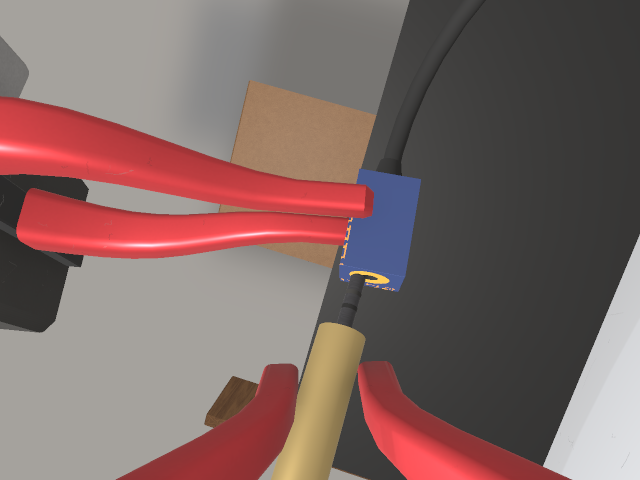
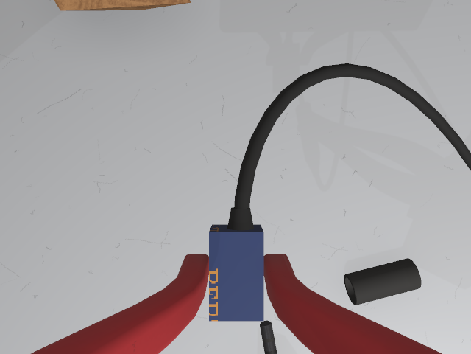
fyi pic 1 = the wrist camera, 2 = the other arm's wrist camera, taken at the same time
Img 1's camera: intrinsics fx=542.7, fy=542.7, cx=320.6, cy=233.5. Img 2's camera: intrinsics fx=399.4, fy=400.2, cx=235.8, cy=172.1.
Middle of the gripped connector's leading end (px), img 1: (358, 276)
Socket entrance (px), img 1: (369, 277)
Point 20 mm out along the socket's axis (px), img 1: (353, 360)
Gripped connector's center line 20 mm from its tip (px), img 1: (334, 359)
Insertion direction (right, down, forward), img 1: [0.20, -0.93, 0.31]
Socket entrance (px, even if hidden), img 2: (240, 312)
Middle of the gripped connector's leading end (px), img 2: (265, 322)
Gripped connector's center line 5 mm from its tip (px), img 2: (268, 339)
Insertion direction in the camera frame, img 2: [0.00, -1.00, -0.01]
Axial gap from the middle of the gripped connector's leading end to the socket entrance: 2.0 mm
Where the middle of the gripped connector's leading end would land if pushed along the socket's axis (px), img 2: (265, 315)
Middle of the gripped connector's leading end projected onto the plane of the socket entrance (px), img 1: (360, 267)
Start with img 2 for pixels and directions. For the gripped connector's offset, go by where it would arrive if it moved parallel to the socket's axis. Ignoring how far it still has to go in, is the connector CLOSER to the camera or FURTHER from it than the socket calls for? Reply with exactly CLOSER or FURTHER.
CLOSER
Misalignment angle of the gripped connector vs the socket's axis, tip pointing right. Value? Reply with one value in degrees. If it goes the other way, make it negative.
-11
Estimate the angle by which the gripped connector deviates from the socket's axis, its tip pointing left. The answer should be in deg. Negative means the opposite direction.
+11
